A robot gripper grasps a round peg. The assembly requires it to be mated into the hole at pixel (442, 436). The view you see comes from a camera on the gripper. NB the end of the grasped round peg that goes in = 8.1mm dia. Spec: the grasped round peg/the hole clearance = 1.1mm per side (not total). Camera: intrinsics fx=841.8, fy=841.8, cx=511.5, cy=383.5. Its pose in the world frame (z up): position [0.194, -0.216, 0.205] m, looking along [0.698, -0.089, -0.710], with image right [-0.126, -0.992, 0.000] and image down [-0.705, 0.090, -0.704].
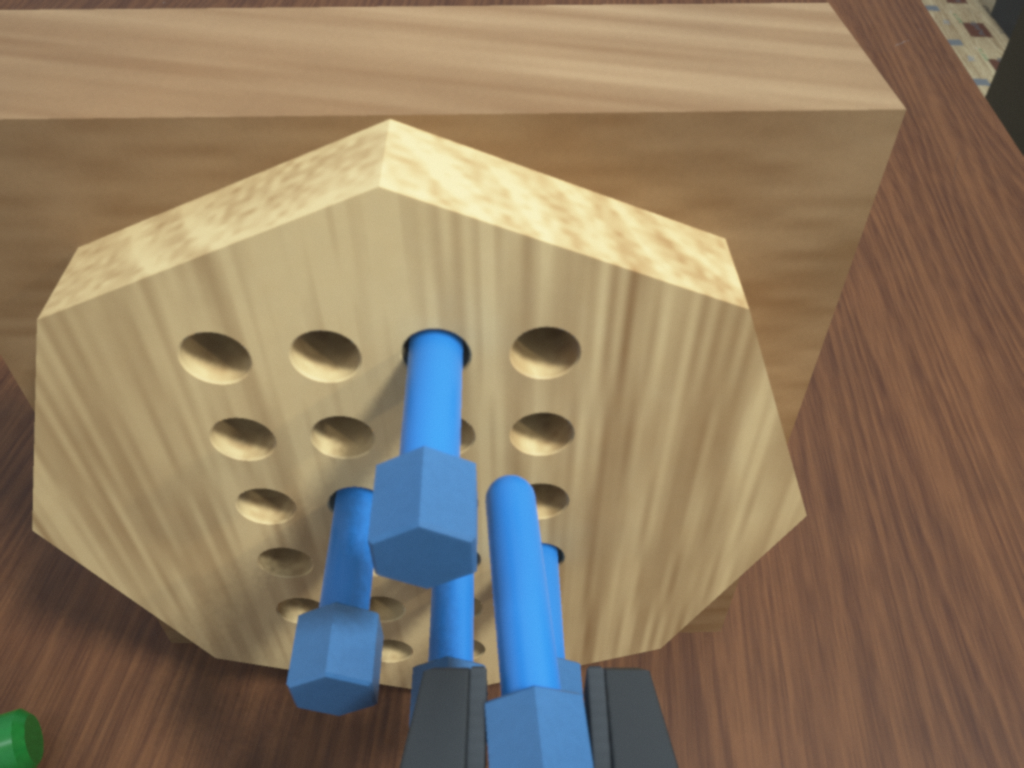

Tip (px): (508, 480)
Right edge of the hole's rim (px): (473, 436)
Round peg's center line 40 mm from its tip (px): (534, 723)
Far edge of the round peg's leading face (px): (507, 487)
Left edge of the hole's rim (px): (411, 436)
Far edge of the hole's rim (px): (443, 456)
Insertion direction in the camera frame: [-0.02, -0.71, 0.70]

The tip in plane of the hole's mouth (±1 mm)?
No
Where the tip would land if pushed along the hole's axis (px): (507, 450)
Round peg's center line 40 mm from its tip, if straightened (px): (514, 723)

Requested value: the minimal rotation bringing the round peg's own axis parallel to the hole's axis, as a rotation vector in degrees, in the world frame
[0, 0, -4]

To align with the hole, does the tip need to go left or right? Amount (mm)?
Left, 11 mm

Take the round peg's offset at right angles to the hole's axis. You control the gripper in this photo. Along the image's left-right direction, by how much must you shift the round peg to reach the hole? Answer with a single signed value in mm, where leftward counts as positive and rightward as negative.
+11 mm

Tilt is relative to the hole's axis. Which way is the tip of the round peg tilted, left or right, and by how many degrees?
Left, 4 degrees

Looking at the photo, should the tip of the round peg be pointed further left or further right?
It should be pointed further right.

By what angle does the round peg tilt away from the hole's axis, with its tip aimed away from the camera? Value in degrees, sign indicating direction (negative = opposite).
0

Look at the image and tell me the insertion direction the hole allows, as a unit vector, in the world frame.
[0.99, -0.10, 0.00]

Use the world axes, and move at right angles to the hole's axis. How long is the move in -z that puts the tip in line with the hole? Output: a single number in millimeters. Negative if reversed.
-4

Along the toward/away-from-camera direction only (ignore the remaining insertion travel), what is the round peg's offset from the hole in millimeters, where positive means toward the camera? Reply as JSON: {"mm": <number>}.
{"mm": -3}

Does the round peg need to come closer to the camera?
Yes.

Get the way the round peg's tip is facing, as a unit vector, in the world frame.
[1.00, -0.04, 0.01]
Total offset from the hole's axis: 11 mm
